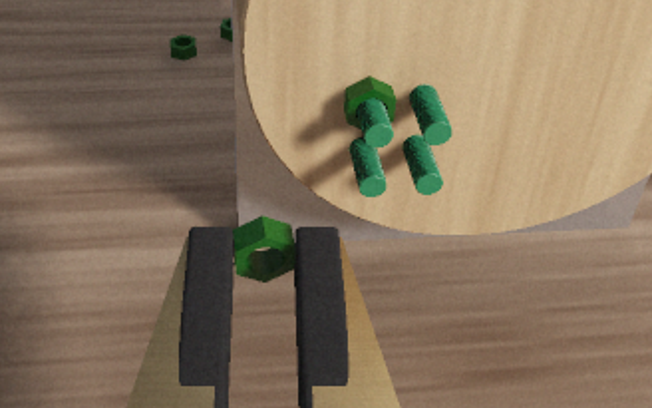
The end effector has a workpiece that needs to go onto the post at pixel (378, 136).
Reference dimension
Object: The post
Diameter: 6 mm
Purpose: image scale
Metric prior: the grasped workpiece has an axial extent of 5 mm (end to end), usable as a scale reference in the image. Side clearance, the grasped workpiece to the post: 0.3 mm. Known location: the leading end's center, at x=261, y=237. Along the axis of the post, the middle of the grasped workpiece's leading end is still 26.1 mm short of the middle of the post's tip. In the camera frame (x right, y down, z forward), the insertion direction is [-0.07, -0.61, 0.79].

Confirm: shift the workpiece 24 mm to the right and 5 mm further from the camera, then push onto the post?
No. Tilt the workpiece's rear end 3° to the left and 3° nearer to the camera, pivoting on its leading end. Then make that move, and slide it straight on.
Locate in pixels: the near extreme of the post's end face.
x=377, y=125
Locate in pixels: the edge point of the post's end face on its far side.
x=380, y=148
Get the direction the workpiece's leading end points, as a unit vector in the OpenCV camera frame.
[-0.12, -0.64, 0.76]
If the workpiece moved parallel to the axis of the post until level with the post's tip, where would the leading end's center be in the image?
x=253, y=140
